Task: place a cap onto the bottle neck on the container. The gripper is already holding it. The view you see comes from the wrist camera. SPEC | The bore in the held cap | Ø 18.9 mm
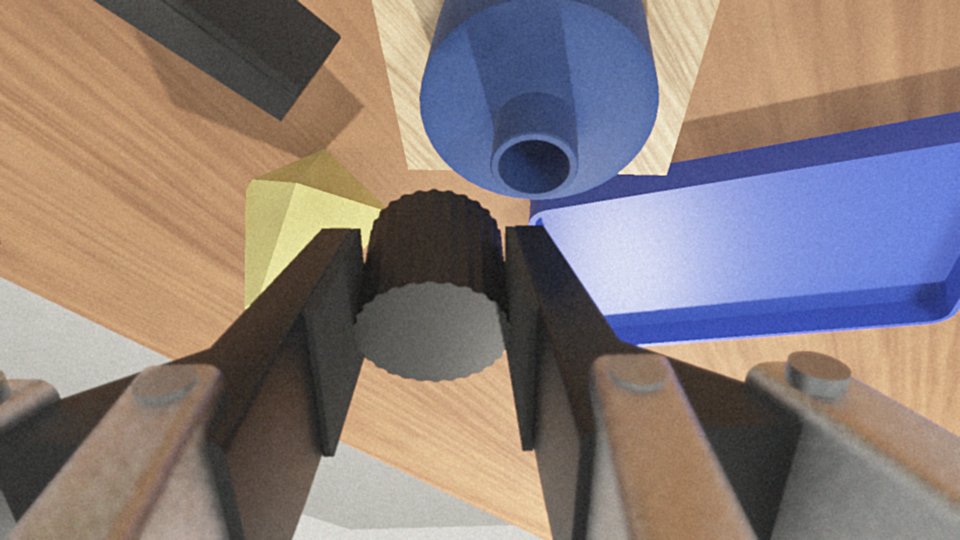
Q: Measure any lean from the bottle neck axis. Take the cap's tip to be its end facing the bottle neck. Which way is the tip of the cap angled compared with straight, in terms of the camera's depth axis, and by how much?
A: Away from the camera, 10°
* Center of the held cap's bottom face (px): (436, 243)
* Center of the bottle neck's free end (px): (533, 168)
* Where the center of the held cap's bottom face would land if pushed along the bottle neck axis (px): (447, 179)
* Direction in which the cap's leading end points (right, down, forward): [-0.04, -0.69, 0.72]

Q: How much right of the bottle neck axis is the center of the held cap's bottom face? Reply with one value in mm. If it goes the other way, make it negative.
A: -17

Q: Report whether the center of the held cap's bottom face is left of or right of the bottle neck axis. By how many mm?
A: 17 mm left

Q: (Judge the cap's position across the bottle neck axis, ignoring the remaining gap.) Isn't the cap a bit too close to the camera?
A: No

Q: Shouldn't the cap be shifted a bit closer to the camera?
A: Yes
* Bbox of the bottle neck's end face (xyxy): [490, 133, 578, 199]

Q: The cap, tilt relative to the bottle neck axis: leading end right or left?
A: Left

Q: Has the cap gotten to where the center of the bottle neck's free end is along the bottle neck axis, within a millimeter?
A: No
